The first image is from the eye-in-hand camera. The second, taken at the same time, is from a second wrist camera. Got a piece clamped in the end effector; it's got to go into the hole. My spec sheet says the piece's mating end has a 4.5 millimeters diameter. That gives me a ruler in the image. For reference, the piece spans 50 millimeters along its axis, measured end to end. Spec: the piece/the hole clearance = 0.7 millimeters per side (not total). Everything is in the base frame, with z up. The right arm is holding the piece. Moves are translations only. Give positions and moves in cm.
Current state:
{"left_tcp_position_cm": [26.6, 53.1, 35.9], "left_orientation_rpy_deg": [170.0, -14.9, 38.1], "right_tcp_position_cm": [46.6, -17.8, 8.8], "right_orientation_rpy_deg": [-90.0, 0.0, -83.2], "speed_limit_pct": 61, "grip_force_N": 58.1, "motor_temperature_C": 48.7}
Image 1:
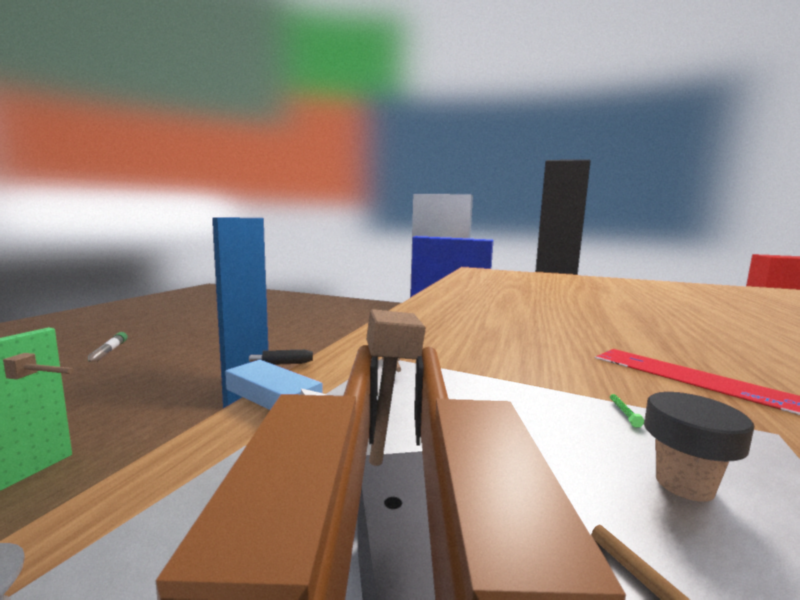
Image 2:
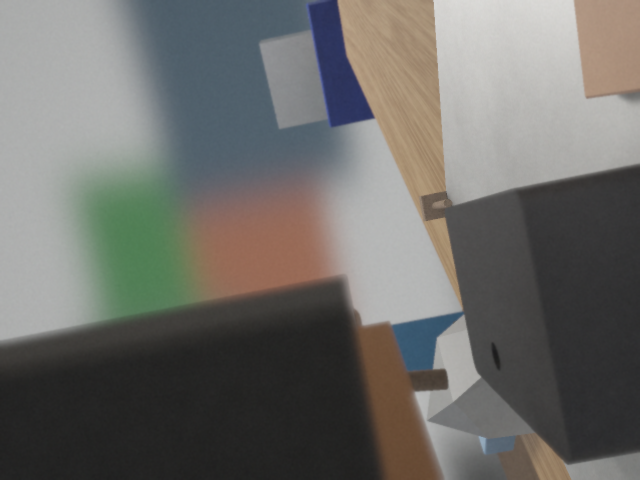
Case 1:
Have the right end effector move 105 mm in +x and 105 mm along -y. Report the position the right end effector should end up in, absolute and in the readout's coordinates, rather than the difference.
[57.1, -28.3, 8.8]
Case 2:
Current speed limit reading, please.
61%
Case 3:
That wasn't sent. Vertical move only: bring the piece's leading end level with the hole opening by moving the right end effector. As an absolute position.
[46.6, -17.8, 7.8]
